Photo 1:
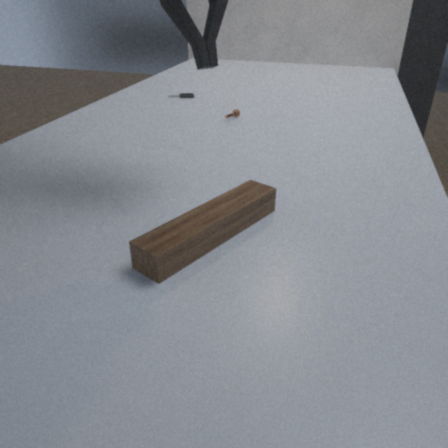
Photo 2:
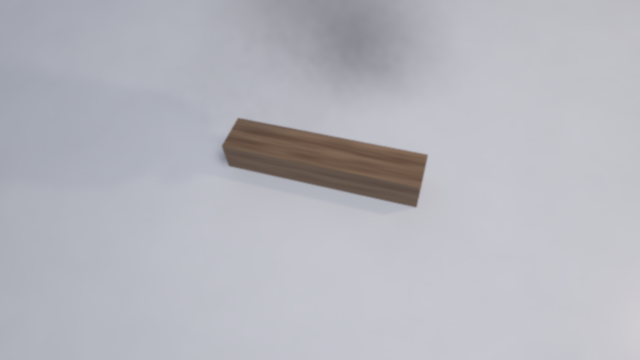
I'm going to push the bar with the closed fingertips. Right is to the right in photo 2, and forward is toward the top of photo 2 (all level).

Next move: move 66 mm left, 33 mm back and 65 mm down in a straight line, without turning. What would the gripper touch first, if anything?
Nothing
